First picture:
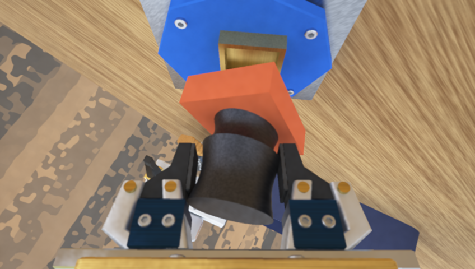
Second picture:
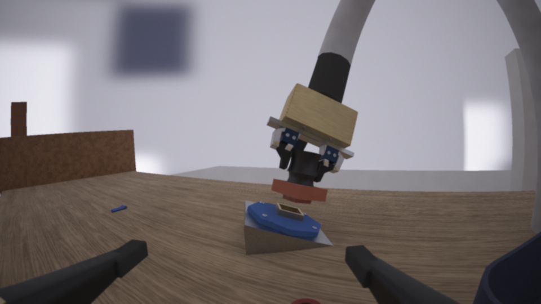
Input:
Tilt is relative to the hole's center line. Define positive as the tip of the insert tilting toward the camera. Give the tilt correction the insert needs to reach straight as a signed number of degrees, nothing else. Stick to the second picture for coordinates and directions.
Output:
-5
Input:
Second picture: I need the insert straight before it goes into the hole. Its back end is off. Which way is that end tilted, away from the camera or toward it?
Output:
Away from the camera.
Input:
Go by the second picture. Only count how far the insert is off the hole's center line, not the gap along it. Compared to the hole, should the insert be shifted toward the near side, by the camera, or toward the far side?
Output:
Toward the far side, 5.2 mm.
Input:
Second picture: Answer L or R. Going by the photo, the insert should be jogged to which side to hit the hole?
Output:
L
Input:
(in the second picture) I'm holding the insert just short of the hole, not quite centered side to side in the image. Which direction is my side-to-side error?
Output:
Rightward.
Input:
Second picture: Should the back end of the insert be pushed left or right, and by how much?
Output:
Right, 7°
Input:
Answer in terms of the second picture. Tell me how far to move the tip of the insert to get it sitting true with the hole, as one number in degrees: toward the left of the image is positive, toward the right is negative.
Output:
7°
